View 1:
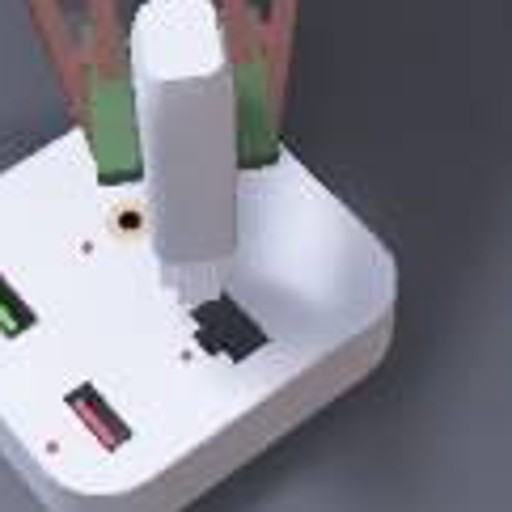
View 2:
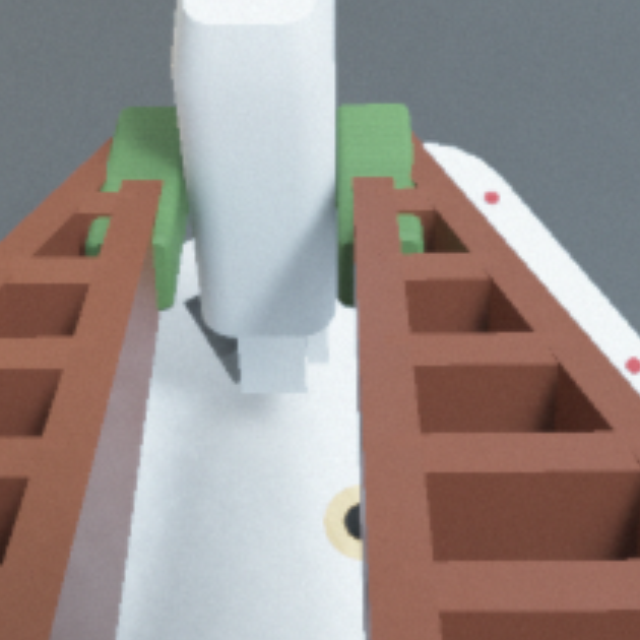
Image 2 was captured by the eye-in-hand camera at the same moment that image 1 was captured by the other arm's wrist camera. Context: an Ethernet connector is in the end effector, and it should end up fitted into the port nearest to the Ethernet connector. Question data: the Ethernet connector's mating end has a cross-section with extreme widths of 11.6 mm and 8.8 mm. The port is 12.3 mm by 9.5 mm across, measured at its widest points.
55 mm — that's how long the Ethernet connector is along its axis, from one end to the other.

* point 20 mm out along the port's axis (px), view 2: [226, 218]
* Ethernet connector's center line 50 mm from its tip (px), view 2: [254, 9]
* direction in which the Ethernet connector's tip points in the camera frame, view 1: [0.02, 0.59, 0.81]
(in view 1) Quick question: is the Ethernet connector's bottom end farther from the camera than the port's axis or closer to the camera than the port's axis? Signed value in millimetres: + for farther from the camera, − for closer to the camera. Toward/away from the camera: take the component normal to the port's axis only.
6.2
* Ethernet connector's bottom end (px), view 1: [194, 271]
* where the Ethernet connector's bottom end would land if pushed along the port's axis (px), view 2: [278, 379]
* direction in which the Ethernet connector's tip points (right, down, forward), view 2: [0.02, 0.69, 0.72]
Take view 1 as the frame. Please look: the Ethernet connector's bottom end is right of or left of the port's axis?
left
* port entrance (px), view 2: [237, 327]
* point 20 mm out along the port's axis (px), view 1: [227, 255]
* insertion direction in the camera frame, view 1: [0.02, 0.59, 0.81]
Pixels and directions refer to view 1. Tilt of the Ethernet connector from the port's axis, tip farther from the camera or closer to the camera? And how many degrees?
0.0 degrees
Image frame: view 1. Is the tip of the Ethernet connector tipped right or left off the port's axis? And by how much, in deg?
0.0 degrees
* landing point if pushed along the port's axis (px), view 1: [195, 295]
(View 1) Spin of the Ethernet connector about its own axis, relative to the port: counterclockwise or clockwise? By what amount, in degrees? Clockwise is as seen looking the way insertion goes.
clockwise, 30.6 degrees
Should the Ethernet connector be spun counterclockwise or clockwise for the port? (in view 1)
Counterclockwise
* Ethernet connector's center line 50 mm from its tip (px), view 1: [181, 64]
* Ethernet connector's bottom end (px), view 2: [275, 344]
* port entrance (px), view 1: [229, 326]
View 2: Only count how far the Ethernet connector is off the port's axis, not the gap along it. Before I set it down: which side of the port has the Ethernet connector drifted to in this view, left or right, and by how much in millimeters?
Right, 4.0 millimeters
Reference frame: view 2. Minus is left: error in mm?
4.0 mm
